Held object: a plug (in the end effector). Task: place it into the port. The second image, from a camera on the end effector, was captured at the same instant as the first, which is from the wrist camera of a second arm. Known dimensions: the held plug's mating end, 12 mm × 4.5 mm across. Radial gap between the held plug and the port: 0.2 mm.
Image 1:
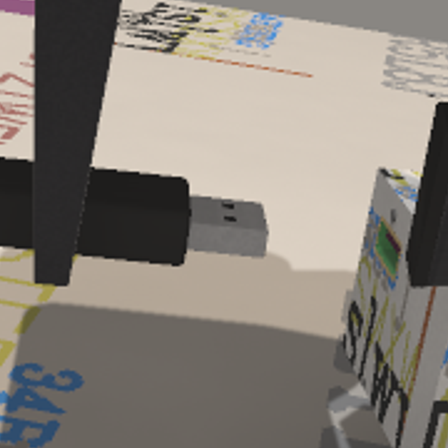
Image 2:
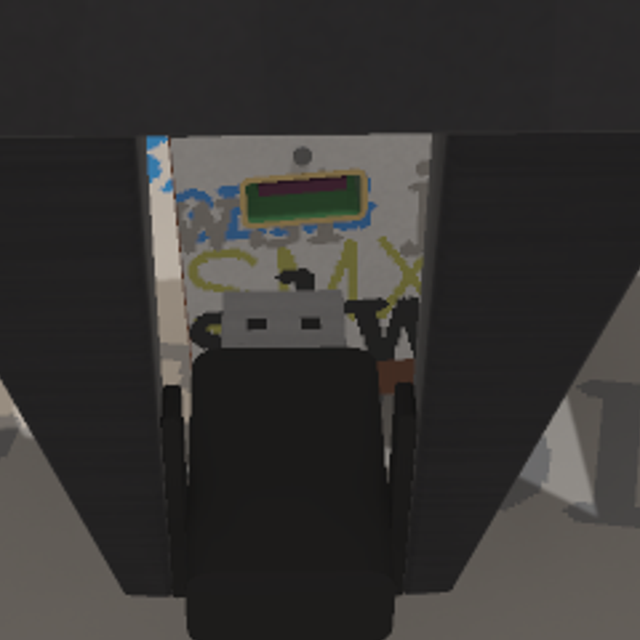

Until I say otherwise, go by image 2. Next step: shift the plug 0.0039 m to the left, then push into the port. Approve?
Not yet. That move goes the wrong way. Tilt the plug's rear end 4° to the right, pivoting on its tip. Roll it 2° anticlockwise, as seen from its rear end. Move the plug 0.0039 m to the right. Then slide it straight in.
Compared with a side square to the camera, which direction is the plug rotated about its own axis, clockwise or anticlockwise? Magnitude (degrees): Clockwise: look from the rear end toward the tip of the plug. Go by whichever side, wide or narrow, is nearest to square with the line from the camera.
1° clockwise
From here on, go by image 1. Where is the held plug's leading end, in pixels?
(263, 230)
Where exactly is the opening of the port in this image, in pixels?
(387, 248)
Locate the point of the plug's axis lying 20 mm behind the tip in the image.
(134, 215)
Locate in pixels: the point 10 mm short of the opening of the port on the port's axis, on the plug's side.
(323, 242)
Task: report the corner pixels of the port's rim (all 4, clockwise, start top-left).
(381, 219), (401, 247), (394, 278), (375, 248)
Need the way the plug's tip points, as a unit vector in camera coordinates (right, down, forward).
[0.99, 0.10, 0.05]
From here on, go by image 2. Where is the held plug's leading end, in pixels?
(282, 307)
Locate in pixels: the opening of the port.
(303, 199)
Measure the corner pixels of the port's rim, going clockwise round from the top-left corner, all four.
(245, 183), (361, 174), (361, 214), (247, 223)
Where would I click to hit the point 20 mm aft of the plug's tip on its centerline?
(285, 438)
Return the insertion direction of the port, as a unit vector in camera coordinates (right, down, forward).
[-0.08, -0.76, 0.64]
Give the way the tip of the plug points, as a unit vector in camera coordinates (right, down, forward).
[-0.01, -0.77, 0.64]
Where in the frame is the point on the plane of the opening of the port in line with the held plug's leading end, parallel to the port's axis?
(267, 203)
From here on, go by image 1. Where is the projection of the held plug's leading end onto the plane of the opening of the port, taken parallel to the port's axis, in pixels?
(381, 240)
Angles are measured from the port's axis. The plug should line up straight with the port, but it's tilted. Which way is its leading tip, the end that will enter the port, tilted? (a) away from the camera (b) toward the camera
b
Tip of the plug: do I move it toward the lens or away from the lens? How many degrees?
Away from the lens, 4°
